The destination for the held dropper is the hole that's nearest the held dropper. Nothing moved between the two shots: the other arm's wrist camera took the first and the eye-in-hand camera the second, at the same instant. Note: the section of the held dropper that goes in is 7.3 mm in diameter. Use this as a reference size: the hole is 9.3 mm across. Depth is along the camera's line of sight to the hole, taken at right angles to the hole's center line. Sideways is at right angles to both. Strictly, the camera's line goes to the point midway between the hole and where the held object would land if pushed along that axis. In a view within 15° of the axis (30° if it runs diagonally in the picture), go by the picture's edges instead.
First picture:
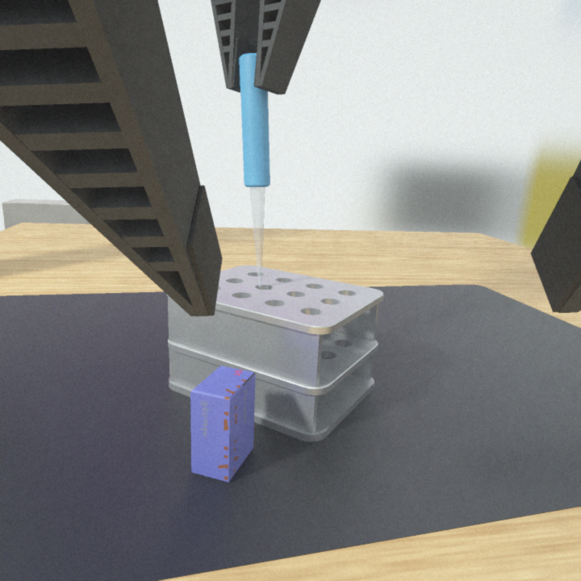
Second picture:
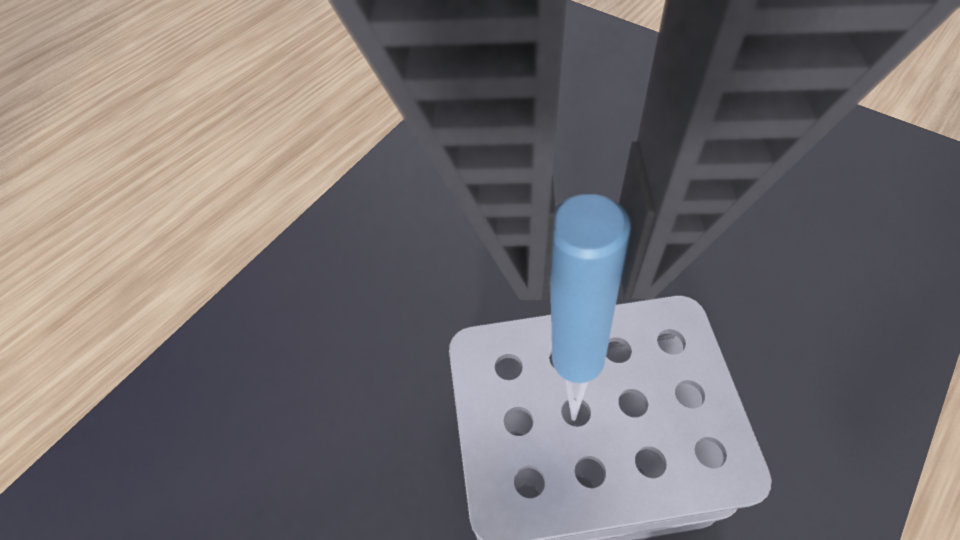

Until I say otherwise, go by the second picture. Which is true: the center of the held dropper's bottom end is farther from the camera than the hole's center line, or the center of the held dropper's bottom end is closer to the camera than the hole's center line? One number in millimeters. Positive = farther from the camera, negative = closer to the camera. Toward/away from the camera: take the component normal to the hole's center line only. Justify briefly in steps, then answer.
The second picture: tip at (573, 418), hole at (576, 412)
The first picture: tip at (260, 287), hole at (264, 287)
Let g be the gap along the axis, d the offset away from the second picture's camera, and s the offset to the right in the second picture
s ≈ -0.1 mm
In the second picture it looks -2.0 mm out along the axis: 0.32 g + 0.95 d = -2.0
In the first picture it looks 0.0 mm out along the axis: 0.96 g + 0.12 d - 0.24 s = 0.0
Solving: g = 0.2 mm, d = -2.2 mm
Final answer: -2.2
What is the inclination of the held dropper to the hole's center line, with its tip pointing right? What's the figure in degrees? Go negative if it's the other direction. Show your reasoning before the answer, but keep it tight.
Tip at (573, 418)
50 mm back along its center line: (578, 357)
If it were straight, that would be at (593, 353)
The difference has a component of 13.2 px left
At about 4.35 px/mm, that's 13.2 / 4.35 = 3.0 mm
Its back end leans asin(3.0 / 50) = 3° that way, so its tip points right
Final answer: 3
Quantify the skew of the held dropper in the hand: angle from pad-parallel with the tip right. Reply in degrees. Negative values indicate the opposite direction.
4
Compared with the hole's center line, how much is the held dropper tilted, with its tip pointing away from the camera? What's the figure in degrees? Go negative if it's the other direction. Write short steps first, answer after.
If it were straight, the held dropper would be seen about 18° from end-on
It's seen about 16° from end-on
Its back end leans 18 - 16 = 2° closer to the camera, so its tip points farther from the camera
Final answer: 2
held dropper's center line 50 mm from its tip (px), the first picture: (257, 182)
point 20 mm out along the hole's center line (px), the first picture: (265, 247)
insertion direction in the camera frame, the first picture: [-0.05, 0.96, 0.28]
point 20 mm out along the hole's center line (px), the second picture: (582, 390)
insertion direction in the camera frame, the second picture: [0.05, 0.52, 0.85]
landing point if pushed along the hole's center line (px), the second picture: (573, 418)
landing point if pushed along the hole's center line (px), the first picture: (260, 287)
